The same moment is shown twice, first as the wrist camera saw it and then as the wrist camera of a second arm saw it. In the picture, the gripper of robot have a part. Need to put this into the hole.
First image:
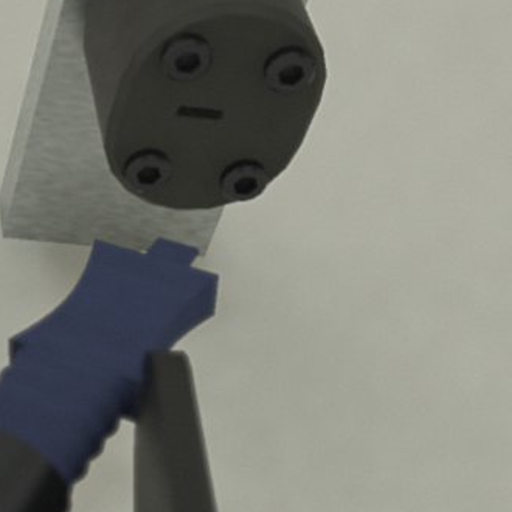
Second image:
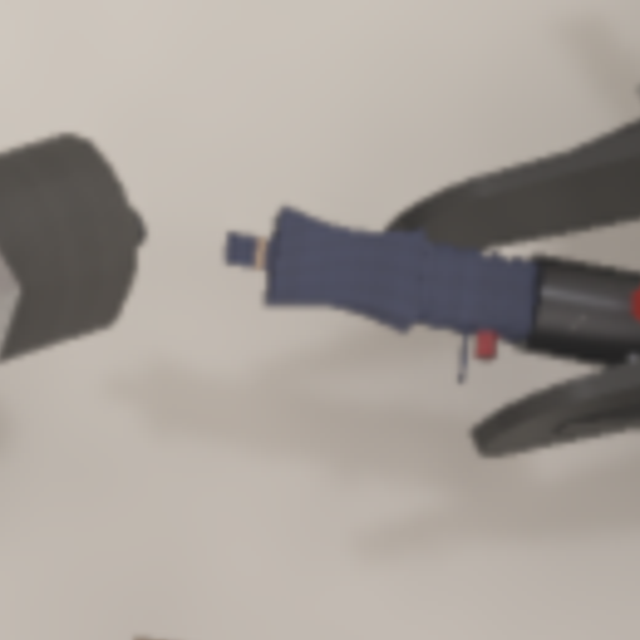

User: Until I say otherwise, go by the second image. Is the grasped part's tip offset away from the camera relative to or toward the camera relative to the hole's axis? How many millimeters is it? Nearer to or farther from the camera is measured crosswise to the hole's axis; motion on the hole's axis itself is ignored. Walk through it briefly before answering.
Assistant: The second image: tip at (225, 247), hole at (96, 239)
The first image: tip at (178, 245), hole at (200, 114)
Let g be the gap along the axis, d the offset away from the second image's camera, and s the offset downward in the second image
s ≈ 4.9 mm
In the second image it looks 12.6 mm out along the axis: 0.9 g - 0.43 d + 0.01 s = 12.6
In the first image it looks 10.0 mm out along the axis: 0.62 g + 0.78 d - 0.02 s = 10.0
Solving: g = 14.6 mm, d = 1.3 mm
=> 1.3 mm away

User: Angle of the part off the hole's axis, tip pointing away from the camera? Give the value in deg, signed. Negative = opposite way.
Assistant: 18

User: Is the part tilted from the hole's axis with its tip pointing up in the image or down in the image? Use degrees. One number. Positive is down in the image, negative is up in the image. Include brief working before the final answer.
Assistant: Tip at (225, 247)
30 mm back along its center line: (511, 299)
If it were straight, that would be at (462, 171)
The difference has a component of 133.3 px down in the image
At about 9.25 px/mm, that's 133.3 / 9.25 = 14.4 mm
Its back end leans asin(14.4 / 30) = 29° that way, so its tip points up in the image
=> -29

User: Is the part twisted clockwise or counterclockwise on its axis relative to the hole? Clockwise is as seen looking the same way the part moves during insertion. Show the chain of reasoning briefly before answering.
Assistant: Across its tip, its midline runs from (223, 263) to (227, 231)
Matched to the hole, that would run from (224, 261) to (226, 233)
So it's rolled about 13° counterclockwise
=> counterclockwise
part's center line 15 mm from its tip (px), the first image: (102, 343)
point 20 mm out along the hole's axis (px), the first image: (245, 263)
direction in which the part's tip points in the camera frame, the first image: [0.50, -0.53, 0.69]
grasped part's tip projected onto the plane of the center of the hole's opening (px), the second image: (105, 285)
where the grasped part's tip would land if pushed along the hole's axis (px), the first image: (151, 140)

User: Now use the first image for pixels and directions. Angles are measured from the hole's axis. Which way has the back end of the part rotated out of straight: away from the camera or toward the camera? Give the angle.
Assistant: Toward the camera, 18°
